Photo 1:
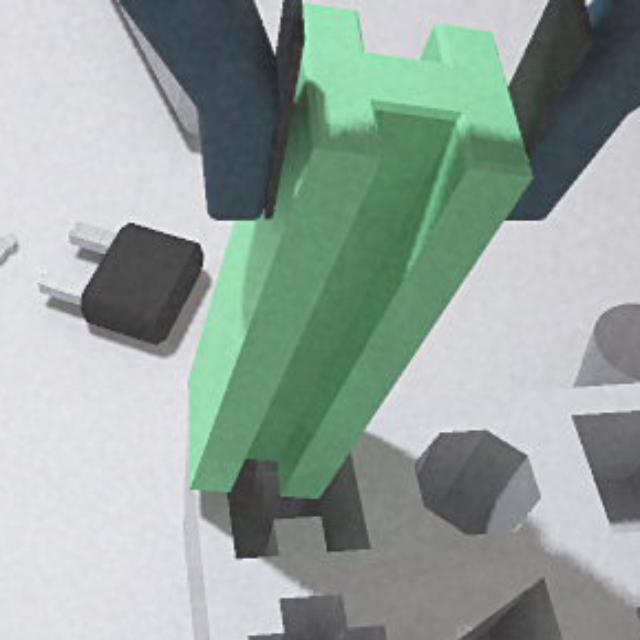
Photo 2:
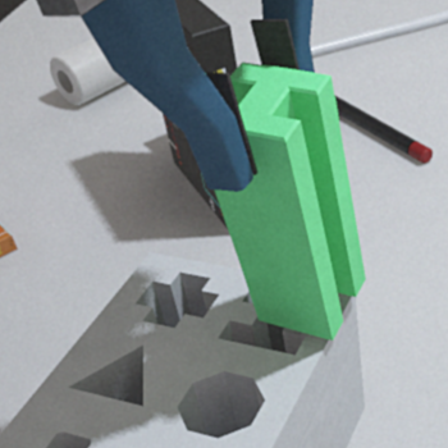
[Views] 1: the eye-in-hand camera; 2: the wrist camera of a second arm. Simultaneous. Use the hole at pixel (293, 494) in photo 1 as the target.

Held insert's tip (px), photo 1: (250, 439)
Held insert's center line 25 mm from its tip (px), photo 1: (285, 363)
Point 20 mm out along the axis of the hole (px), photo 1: (307, 441)
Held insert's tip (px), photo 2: (313, 300)
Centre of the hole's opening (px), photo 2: (273, 318)
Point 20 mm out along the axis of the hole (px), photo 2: (264, 270)
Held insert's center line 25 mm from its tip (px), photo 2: (299, 246)
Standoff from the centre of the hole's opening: 3.7 mm
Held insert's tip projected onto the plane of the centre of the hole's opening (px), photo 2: (314, 309)
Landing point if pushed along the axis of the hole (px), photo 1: (249, 449)
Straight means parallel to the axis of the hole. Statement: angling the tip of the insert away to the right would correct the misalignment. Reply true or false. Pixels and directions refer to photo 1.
true
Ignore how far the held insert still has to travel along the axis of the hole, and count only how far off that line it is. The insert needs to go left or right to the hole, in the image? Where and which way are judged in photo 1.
Right
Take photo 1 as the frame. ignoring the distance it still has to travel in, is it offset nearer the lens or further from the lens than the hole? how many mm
further from the lens, 8.3 mm
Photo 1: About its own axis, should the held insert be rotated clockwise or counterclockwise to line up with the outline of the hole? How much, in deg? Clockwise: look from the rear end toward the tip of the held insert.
5° counterclockwise
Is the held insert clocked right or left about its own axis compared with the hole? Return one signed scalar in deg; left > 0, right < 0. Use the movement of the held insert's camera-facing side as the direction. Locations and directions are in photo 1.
5
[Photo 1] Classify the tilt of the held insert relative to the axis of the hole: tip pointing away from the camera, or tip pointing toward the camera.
Toward
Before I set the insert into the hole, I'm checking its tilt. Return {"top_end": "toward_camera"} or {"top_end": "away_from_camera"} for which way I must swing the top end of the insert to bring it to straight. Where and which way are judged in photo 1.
{"top_end": "toward_camera"}
